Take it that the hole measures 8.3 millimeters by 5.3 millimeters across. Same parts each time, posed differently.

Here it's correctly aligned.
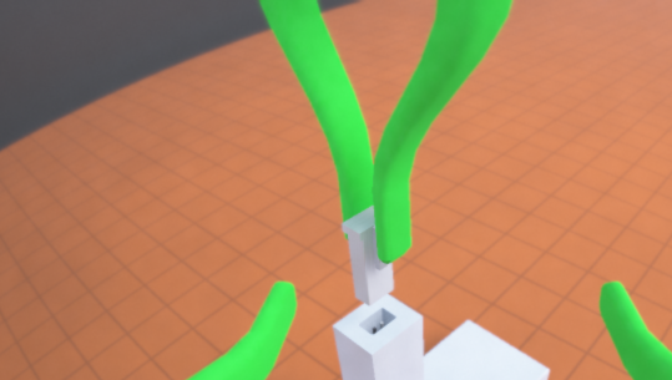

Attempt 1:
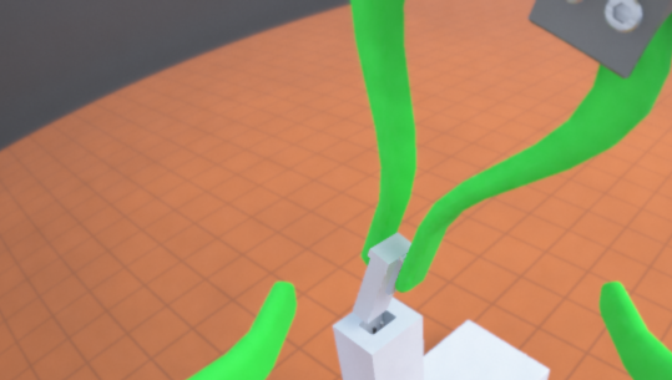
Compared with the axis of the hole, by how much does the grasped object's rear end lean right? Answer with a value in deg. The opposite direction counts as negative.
18
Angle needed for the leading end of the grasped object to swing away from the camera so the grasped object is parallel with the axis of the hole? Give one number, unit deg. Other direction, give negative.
-7
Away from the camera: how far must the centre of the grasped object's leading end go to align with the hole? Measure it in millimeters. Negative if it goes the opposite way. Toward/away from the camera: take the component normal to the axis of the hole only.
-1.1

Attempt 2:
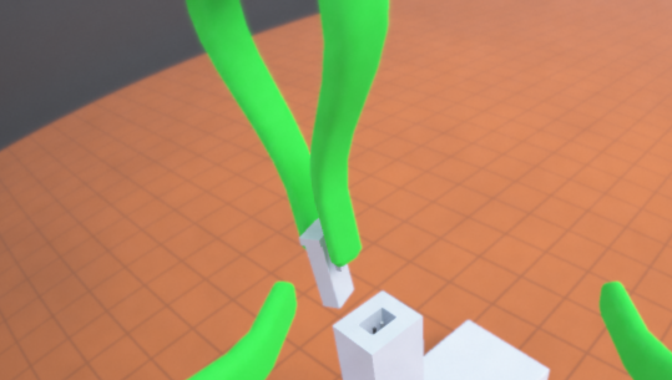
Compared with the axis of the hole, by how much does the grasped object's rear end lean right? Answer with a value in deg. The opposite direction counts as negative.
-6
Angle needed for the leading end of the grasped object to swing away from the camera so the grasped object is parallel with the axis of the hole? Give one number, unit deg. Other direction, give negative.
5
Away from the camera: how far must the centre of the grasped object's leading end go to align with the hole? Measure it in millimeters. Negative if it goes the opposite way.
-9.5
